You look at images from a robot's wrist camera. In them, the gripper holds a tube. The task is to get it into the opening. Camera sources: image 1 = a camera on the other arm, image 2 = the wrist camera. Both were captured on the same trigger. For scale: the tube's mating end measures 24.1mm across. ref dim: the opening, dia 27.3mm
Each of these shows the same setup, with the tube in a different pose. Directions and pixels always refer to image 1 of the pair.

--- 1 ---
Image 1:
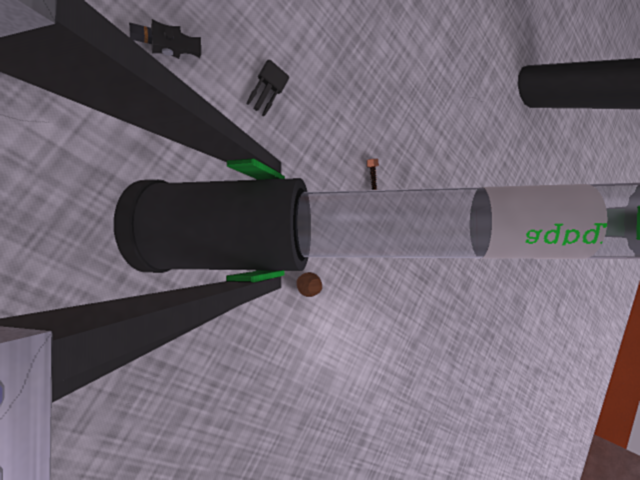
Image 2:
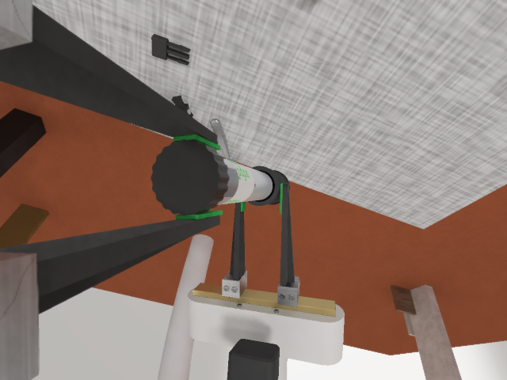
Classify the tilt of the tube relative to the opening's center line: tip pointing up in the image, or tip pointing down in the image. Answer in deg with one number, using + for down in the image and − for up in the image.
0

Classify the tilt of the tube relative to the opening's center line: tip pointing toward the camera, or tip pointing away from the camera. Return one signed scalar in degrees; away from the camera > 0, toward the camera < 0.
0
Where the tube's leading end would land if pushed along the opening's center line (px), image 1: (302, 224)
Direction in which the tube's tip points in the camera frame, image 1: [-0.99, 0.00, 0.17]

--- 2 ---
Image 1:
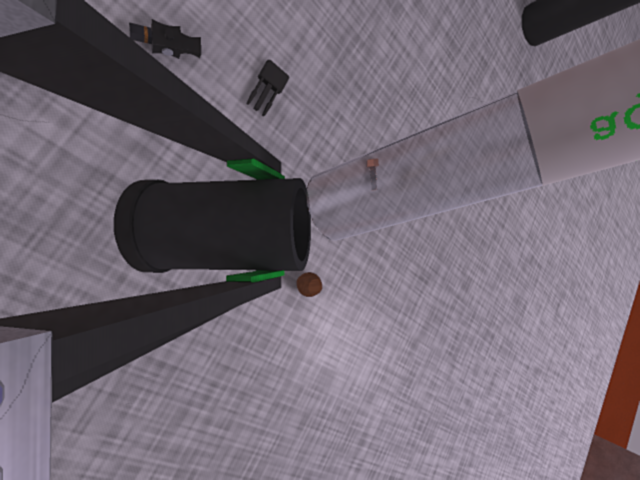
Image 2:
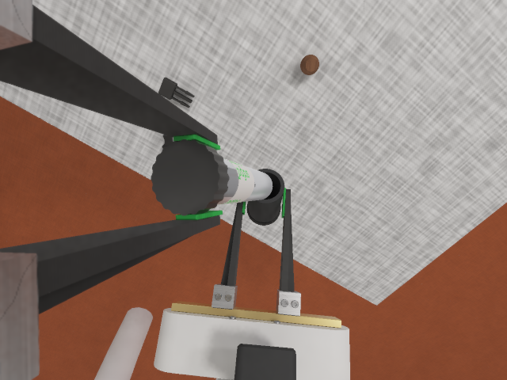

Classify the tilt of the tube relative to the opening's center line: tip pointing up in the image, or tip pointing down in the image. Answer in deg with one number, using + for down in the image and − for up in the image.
14

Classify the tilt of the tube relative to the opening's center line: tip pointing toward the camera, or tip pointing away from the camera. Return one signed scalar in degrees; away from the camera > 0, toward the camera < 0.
23
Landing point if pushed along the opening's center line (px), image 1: (298, 208)
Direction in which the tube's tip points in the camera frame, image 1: [-0.81, 0.22, 0.55]

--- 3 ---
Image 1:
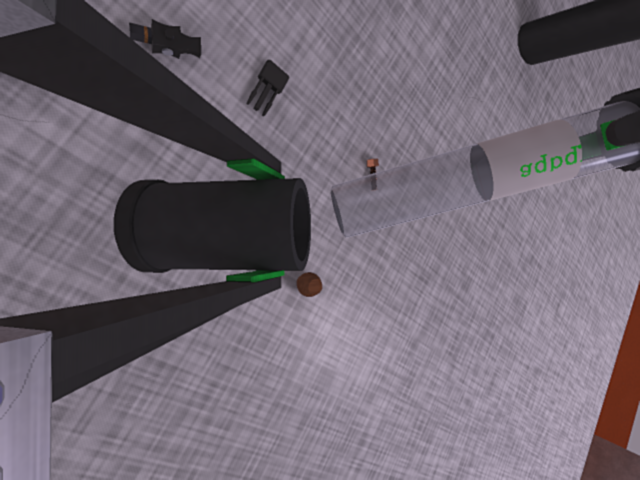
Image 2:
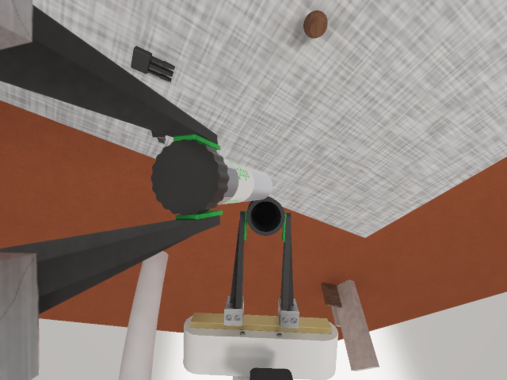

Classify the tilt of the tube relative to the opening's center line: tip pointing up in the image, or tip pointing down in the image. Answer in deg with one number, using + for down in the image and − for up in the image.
14

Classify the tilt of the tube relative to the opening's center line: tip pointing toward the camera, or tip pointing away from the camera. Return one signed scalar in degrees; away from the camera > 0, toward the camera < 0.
0
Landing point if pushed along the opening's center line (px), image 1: (315, 212)
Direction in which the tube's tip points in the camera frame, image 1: [-0.95, 0.25, 0.18]

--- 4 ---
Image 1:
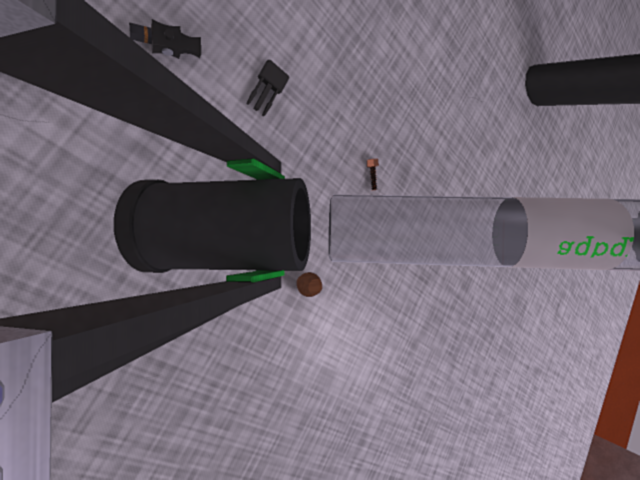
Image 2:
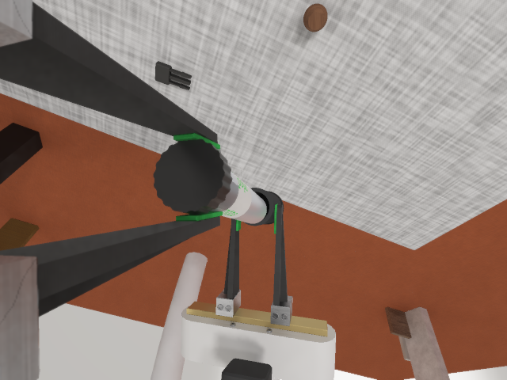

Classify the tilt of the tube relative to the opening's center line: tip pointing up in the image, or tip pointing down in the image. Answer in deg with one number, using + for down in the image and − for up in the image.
-2

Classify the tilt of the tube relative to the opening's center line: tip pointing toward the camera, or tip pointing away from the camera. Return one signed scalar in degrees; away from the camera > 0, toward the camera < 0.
-6
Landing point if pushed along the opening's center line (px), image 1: (300, 228)
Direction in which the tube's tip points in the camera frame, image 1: [-1.00, -0.03, 0.07]
